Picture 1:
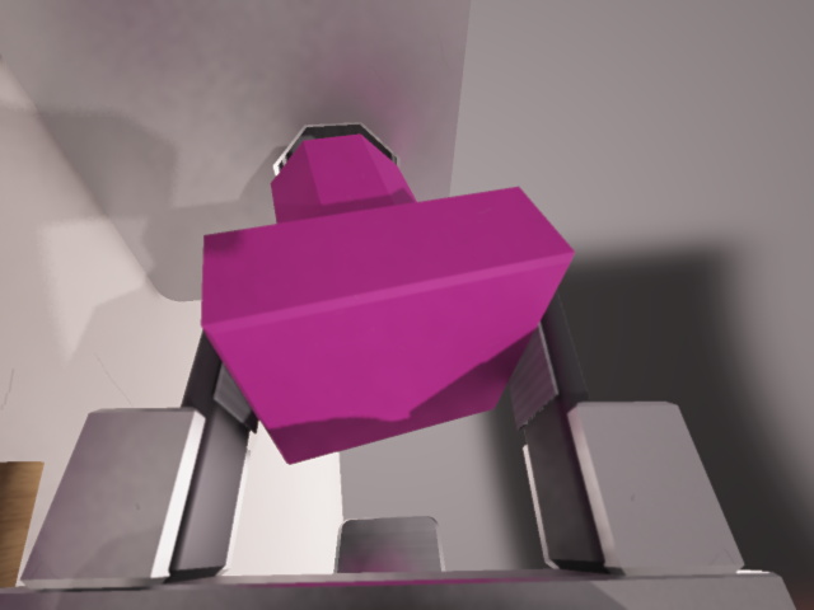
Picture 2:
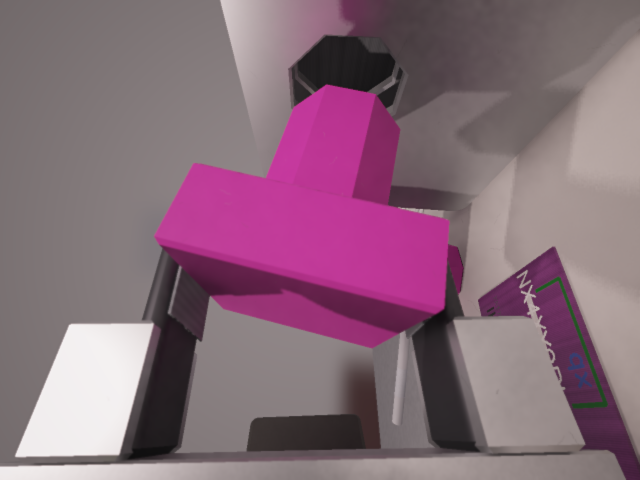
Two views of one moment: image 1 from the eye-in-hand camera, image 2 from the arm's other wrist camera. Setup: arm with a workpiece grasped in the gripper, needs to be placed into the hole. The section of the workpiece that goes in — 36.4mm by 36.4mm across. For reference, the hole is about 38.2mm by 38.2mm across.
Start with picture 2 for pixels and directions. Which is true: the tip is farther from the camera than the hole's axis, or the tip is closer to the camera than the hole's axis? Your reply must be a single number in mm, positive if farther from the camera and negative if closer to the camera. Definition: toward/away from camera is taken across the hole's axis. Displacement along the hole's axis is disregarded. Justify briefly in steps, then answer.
Picture 2: tip at (344, 132), hole at (345, 93)
Picture 1: tip at (337, 195), hole at (340, 186)
Let g be the gap along the axis, d the offset away from picture 2's camera, and s the offset to the right in picture 2
s ≈ 0.2 mm
In picture 2 it looks 12.7 mm out along the axis: 0.65 g + 0.76 d = 12.7
In picture 1 it looks 2.6 mm out along the axis: 0.49 g - 0.86 d + 0.13 s = 2.6
Solving: g = 13.8 mm, d = 4.9 mm
Answer: +4.9
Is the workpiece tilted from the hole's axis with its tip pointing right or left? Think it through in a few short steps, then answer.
Tip at (344, 132)
50 mm back along its center line: (309, 257)
If it were straight, that would be at (337, 265)
The difference has a component of 28.3 px left
At about 3.43 px/mm, that's 28.3 / 3.43 = 8.3 mm
Its back end leans asin(8.3 / 50) = 10° that way, so its tip points right
Answer: Right
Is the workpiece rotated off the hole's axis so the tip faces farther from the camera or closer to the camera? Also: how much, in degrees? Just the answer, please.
4° farther
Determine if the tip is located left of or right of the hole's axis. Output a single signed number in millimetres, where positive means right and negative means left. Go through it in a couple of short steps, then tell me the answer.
Tip at (344, 132), hole at (345, 93)
Gap along the axis ≈ 13.8 mm
Pushed straight in, it lands at (345, 104)
Its miss has a component of 0.6 px right
Scale that way ≈ 2.74 px/mm
Offset = 0.6 / 2.74 = 0.2 mm
Answer: +0.2
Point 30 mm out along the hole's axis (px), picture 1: (342, 240)
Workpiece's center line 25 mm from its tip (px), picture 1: (355, 249)
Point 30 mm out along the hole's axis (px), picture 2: (342, 161)
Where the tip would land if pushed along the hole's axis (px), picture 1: (337, 172)
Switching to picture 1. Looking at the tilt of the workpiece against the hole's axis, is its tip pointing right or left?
Left
